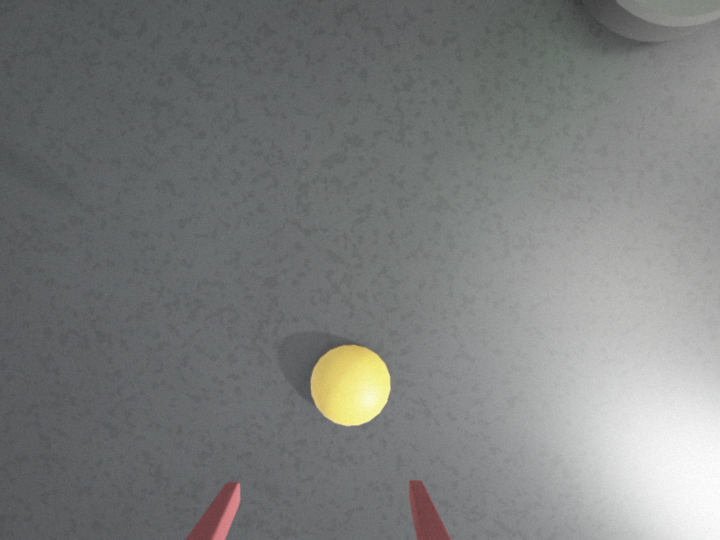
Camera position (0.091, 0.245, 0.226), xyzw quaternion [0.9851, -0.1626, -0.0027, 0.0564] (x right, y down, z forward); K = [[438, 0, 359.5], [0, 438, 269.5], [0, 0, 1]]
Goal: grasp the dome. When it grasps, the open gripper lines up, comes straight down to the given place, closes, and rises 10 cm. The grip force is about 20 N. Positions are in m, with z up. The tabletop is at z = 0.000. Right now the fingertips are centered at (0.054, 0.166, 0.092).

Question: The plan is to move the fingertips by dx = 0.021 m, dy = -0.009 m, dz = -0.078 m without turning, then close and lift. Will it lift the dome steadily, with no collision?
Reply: No
